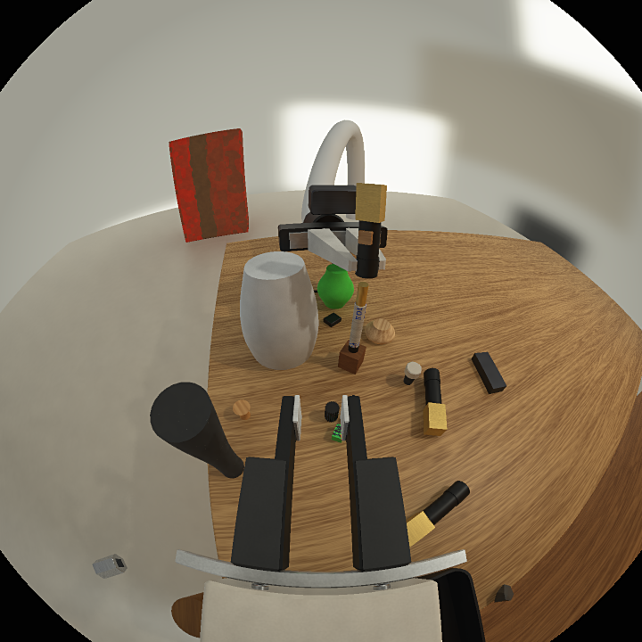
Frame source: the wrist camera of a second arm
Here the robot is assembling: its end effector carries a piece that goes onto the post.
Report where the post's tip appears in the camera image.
(363, 284)

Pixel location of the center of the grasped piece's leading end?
(366, 274)

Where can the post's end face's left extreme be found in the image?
(358, 283)

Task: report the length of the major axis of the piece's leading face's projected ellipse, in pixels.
23

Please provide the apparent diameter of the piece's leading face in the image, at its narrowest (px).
8

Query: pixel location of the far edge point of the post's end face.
(363, 281)

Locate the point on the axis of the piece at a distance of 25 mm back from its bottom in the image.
(368, 249)

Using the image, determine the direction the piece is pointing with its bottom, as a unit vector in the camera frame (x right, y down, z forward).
[0.00, 0.85, 0.53]

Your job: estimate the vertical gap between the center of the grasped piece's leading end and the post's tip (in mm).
13.7

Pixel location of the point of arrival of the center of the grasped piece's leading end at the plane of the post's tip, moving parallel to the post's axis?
(364, 286)

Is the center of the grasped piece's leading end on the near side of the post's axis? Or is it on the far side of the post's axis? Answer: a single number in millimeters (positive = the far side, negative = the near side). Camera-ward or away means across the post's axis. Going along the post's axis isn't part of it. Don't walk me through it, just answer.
-3.6

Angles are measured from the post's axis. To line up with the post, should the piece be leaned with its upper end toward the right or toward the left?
Its upper end should be leaned toward the right.

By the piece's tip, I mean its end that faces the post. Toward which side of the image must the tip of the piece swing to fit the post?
Left

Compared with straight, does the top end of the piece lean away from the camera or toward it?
away

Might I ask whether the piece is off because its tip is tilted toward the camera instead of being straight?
Yes
